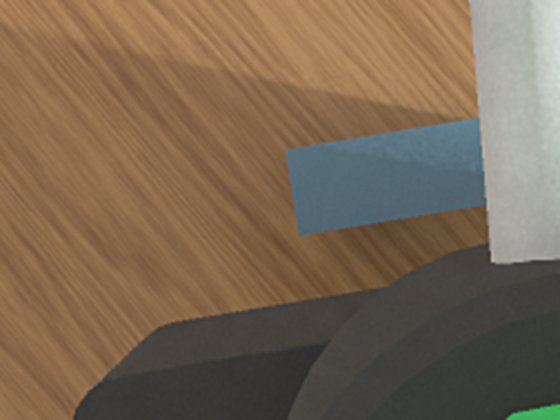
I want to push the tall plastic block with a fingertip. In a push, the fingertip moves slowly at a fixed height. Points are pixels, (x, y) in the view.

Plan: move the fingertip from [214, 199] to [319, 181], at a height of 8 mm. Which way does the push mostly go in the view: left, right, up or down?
right

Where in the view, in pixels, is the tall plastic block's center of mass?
[398, 170]

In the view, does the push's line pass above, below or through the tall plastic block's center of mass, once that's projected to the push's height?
Through it

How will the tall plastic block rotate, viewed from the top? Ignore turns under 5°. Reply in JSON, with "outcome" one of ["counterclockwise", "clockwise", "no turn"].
{"outcome": "no turn"}
